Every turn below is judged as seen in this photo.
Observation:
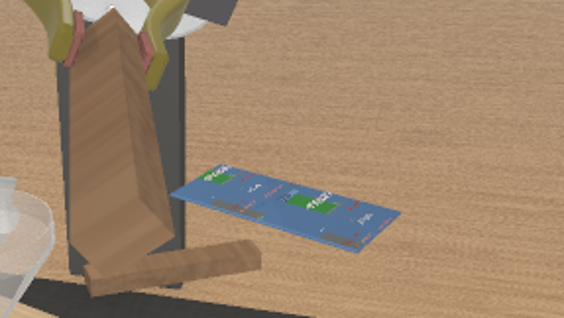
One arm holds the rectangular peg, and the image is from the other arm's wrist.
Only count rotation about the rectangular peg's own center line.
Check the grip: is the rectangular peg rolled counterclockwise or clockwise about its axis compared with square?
clockwise
